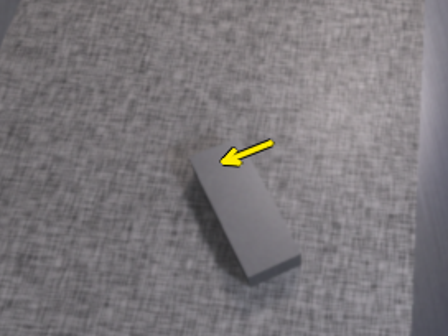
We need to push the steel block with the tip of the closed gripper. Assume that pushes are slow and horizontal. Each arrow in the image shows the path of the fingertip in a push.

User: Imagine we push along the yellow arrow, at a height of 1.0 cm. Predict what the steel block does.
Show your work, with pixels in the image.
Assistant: The push goes from (270, 143) to (224, 161).
In the image, it goes mostly left.
The center of mass is at (244, 210).
The push's line passes above the center of mass.
Pushing left, above the center of mass, turns it counterclockwise.
Answer: It slides, and turns counterclockwise by about 25° (seen from above).
